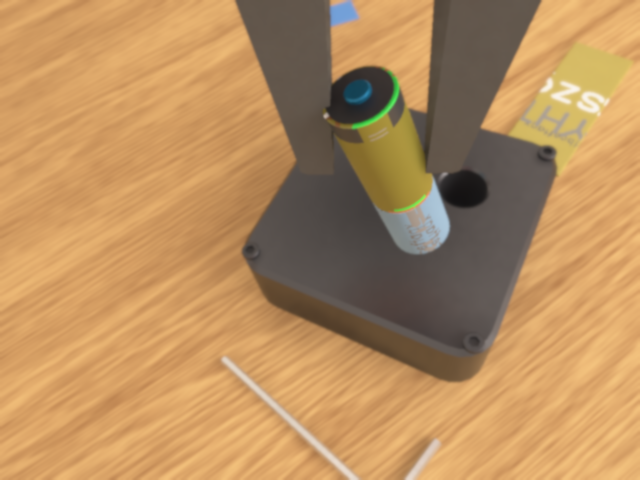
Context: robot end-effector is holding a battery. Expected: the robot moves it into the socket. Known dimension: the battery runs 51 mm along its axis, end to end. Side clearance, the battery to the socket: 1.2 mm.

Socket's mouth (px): (463, 186)
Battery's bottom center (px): (420, 229)
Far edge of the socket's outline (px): (466, 168)
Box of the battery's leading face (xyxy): [393, 204, 449, 254]
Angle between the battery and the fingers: 27°
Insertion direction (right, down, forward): [0.12, 0.50, 0.86]
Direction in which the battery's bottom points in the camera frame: [0.37, 0.46, 0.81]
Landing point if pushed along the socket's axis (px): (415, 294)
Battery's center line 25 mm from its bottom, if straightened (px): (425, 167)
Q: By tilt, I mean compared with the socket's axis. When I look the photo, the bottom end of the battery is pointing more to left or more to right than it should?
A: right
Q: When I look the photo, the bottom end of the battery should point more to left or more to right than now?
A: left
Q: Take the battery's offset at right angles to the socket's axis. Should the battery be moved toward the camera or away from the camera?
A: away from the camera
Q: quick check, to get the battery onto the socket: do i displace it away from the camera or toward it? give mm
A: away from the camera, 43.4 mm
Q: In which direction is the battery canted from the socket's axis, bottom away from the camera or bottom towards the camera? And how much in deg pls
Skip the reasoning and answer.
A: 4° away
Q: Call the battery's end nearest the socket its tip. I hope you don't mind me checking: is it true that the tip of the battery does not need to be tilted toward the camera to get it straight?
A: No
